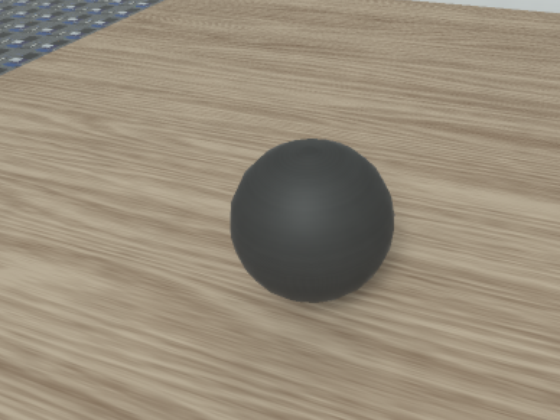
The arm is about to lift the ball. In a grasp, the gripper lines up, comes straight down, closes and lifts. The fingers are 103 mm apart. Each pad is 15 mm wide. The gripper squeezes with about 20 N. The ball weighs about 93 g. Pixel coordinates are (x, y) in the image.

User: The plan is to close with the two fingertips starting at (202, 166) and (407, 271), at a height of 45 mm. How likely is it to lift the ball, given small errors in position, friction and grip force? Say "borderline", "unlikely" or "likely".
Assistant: borderline
